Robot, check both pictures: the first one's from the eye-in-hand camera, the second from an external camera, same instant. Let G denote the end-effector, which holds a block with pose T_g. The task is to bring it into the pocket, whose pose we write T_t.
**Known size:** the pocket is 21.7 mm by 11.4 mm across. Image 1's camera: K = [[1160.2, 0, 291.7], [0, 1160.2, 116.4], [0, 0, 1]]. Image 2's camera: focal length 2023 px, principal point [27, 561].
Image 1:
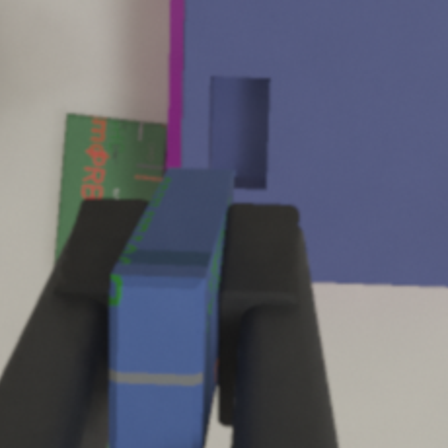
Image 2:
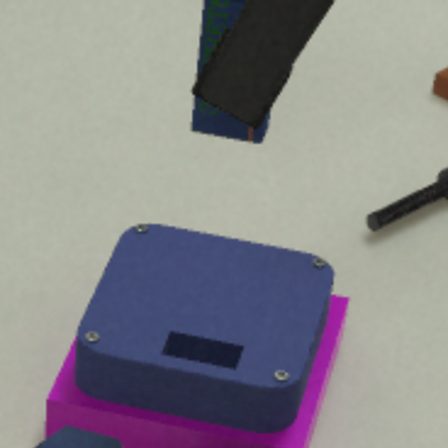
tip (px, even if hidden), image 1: [200, 238]
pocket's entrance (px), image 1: [238, 133]
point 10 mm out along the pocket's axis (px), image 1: [235, 143]
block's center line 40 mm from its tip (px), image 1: [164, 350]
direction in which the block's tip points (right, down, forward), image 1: [0.01, -0.16, 0.99]
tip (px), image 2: [229, 131]
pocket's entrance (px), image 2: [202, 350]
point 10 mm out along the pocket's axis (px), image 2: [206, 321]
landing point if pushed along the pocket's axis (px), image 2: [204, 353]
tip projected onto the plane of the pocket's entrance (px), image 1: [231, 136]
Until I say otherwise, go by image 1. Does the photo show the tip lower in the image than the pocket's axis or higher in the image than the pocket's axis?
lower
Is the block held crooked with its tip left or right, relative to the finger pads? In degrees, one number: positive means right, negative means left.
0
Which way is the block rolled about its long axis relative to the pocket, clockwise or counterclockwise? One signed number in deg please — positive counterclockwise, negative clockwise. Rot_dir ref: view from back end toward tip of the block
0
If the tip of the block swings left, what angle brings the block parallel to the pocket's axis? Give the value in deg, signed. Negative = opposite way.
0
